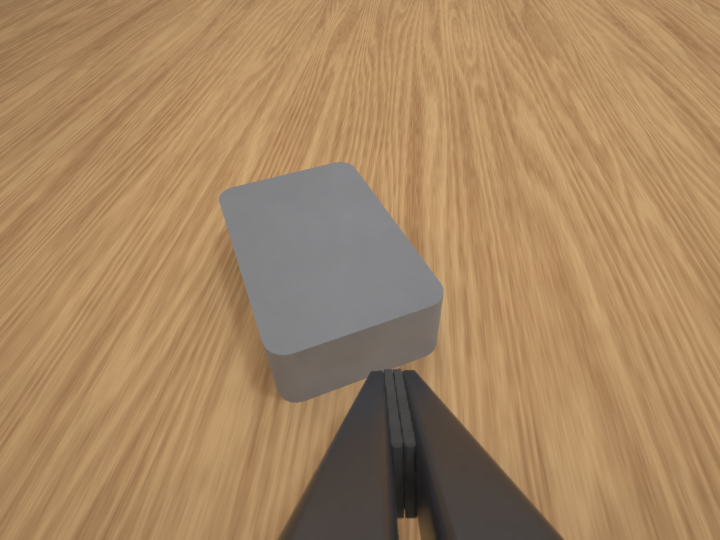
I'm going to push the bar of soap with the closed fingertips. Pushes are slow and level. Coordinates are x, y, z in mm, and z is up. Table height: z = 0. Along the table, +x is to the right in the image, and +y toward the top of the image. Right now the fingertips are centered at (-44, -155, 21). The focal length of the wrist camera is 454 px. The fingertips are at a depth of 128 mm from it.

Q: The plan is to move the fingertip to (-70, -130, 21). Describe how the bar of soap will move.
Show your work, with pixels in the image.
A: The push goes from (393, 395) to (306, 325).
In the image, it goes mostly left.
The center of mass is at (321, 263). Projected to the push's height, it's at (319, 250).
The push's line passes below the center of mass.
Pushing left, below the center of mass, turns it clockwise.
Answer: It slides, and turns clockwise by about 10° (seen from above).
